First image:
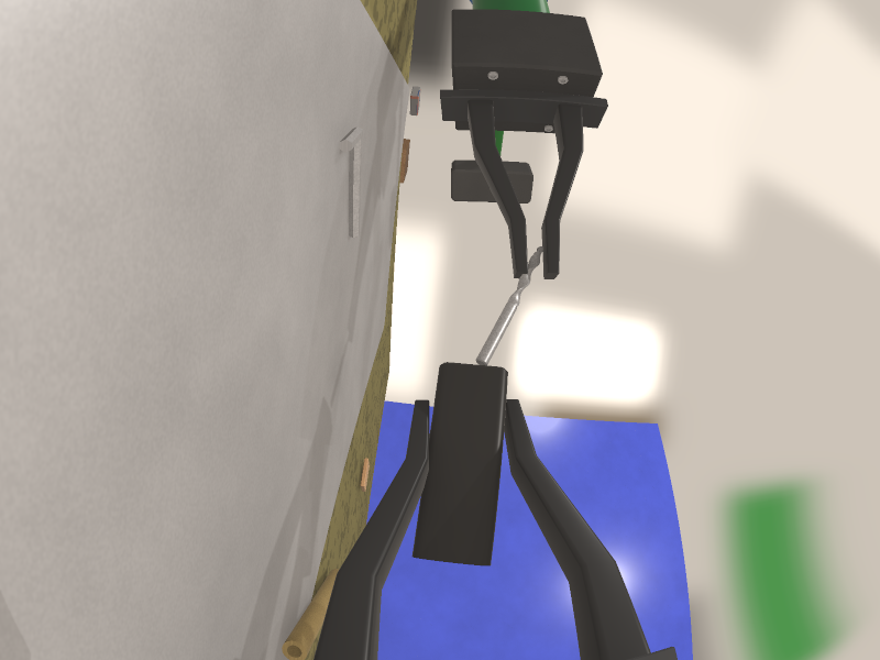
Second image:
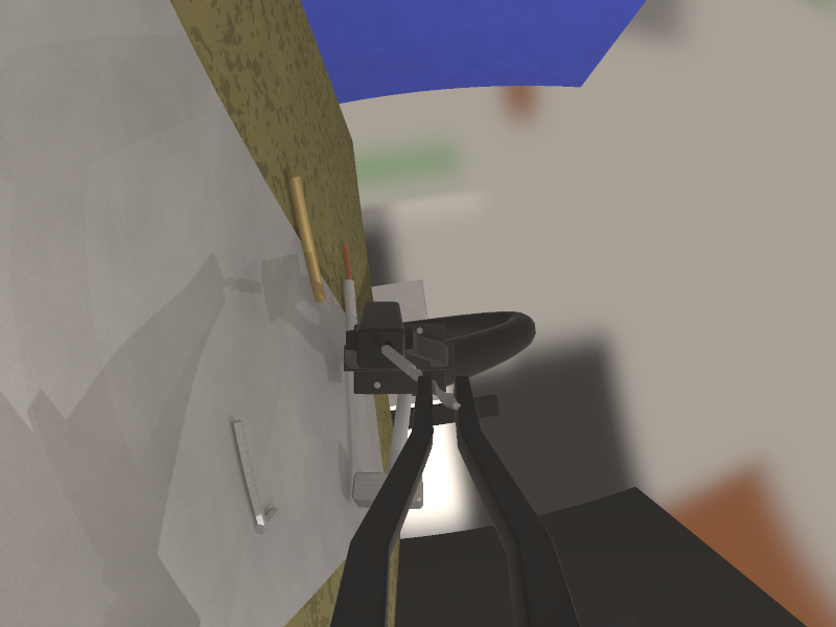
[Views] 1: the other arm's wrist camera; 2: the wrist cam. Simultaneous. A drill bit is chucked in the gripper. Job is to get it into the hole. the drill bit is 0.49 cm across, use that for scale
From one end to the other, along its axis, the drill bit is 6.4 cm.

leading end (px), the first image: [481, 363]
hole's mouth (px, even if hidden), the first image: [482, 377]
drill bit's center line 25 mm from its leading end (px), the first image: [508, 313]
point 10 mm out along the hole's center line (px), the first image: [484, 353]
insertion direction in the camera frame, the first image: [-0.13, 0.87, -0.47]
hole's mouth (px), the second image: [387, 346]
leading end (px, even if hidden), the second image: [385, 349]
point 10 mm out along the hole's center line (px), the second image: [388, 352]
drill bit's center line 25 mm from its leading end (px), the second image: [407, 367]
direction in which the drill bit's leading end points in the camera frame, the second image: [-0.44, -0.23, 0.87]
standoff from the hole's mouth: 6 mm
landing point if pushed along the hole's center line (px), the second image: [385, 345]
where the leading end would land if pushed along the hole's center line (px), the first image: [479, 377]

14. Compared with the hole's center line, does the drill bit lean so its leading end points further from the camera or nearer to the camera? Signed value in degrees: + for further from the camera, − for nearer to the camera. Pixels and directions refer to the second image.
-0.4

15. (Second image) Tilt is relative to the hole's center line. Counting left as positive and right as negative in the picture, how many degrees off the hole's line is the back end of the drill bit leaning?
-21.6°

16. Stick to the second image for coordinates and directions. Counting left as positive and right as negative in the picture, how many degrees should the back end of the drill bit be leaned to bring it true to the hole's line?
21.6°
